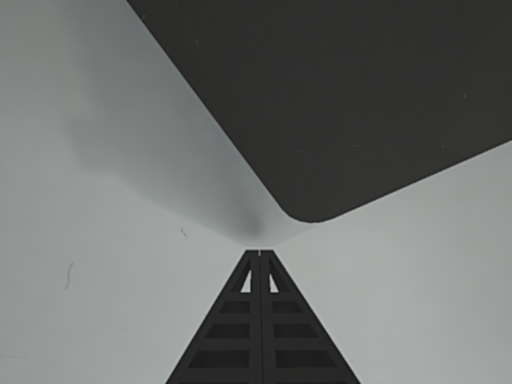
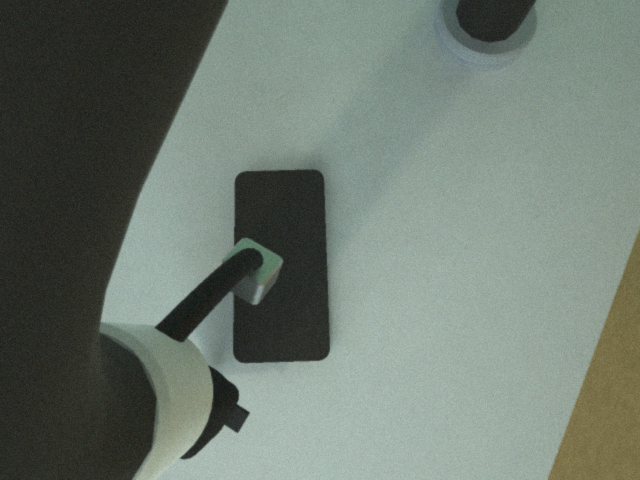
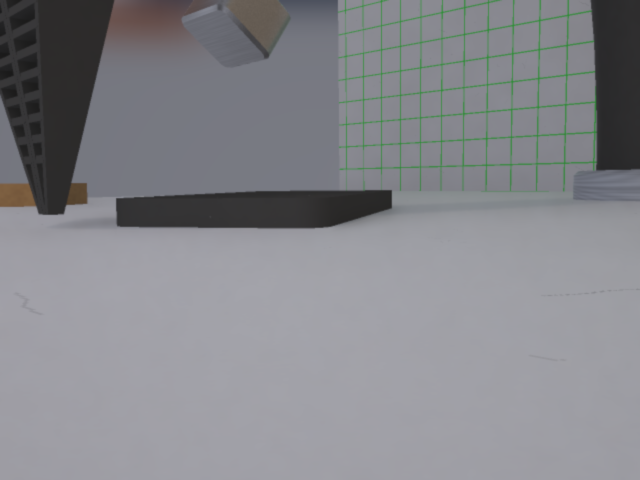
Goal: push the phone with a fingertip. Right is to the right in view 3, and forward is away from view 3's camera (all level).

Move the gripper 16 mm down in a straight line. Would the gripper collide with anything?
Yes.
